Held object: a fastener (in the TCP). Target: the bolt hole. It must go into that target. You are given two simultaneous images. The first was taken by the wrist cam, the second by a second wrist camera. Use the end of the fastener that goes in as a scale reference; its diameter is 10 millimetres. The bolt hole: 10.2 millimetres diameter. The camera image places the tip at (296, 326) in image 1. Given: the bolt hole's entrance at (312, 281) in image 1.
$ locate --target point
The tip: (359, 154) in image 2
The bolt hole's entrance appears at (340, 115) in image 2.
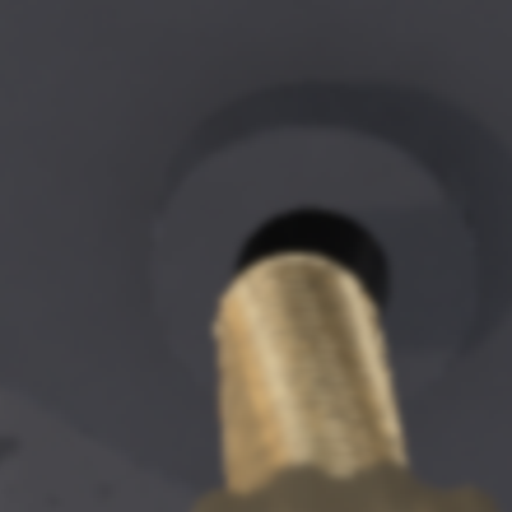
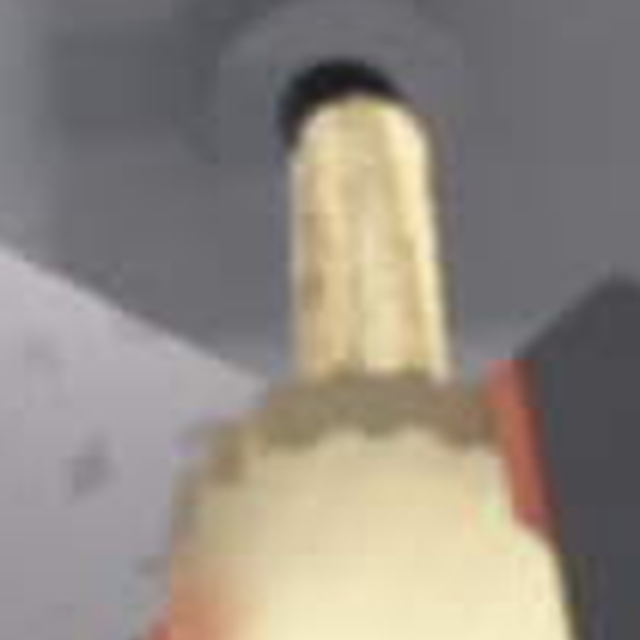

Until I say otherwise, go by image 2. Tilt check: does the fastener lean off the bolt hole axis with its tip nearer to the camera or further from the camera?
nearer
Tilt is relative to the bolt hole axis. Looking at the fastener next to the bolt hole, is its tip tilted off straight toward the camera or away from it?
Its tip is tilted off toward the camera.
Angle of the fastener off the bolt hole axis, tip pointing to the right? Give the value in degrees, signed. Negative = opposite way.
3
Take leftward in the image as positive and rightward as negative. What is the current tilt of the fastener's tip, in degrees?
-3°
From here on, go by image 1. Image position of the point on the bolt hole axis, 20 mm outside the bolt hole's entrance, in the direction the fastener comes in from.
(313, 410)
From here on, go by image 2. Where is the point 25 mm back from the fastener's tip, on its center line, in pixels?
(366, 321)
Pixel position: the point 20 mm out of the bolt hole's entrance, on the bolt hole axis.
(357, 224)
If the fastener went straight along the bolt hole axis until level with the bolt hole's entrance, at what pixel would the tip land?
(352, 114)
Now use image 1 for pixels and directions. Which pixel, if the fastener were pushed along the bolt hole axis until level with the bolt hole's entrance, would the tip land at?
(296, 280)
